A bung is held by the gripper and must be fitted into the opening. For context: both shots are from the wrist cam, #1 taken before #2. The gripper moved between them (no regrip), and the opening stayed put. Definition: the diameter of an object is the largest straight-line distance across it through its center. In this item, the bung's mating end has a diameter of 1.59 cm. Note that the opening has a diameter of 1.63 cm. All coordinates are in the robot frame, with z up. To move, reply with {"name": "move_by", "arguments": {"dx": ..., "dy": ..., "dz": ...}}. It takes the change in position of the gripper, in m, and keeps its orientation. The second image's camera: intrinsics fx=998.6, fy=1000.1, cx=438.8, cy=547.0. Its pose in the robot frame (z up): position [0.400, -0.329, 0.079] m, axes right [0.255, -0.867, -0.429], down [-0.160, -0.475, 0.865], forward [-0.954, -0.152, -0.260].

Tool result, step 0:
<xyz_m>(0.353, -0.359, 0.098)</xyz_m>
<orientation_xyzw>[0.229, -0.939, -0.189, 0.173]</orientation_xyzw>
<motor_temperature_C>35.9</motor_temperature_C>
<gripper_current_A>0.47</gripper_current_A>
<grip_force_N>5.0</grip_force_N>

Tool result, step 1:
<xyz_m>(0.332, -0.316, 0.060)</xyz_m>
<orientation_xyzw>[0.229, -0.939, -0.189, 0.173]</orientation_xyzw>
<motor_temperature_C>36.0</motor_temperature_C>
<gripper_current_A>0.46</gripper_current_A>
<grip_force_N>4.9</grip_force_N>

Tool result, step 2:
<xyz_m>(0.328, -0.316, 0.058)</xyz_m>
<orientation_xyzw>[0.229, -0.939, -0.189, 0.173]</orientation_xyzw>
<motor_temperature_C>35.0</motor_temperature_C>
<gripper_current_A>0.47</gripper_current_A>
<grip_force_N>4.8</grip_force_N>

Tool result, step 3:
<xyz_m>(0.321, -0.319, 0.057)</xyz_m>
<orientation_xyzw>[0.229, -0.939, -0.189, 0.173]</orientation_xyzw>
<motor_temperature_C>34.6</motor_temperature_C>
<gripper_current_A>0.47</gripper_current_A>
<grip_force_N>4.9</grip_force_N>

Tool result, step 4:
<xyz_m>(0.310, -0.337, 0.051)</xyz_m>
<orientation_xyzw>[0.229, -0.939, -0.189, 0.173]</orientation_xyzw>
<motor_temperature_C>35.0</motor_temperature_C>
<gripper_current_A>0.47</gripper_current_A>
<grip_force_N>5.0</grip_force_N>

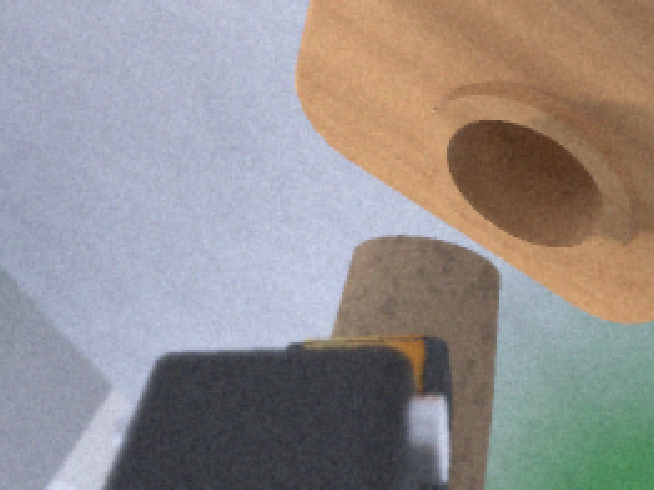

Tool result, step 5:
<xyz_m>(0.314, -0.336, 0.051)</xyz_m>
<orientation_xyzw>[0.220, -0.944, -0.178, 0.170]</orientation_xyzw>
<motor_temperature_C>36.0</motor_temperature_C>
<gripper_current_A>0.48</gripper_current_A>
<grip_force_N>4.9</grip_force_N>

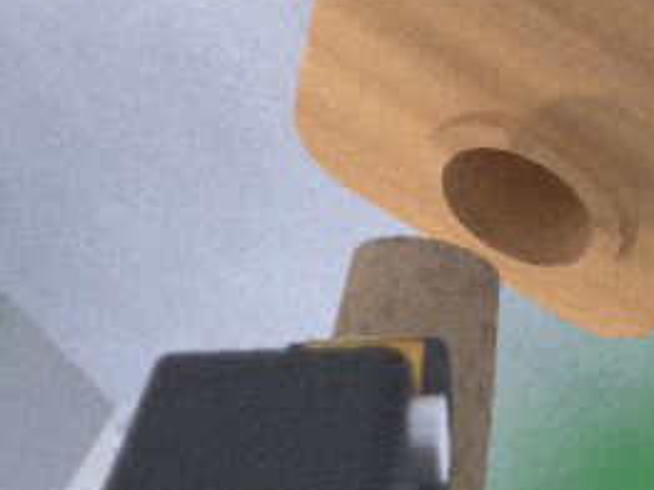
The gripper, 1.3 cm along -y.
{"name": "move_by", "arguments": {"dx": 0.000, "dy": -0.013, "dz": 0.000}}
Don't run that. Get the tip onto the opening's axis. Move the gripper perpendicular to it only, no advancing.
{"name": "move_by", "arguments": {"dx": -0.002, "dy": -0.005, "dz": 0.000}}
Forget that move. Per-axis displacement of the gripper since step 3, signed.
(-0.007, -0.017, -0.006)
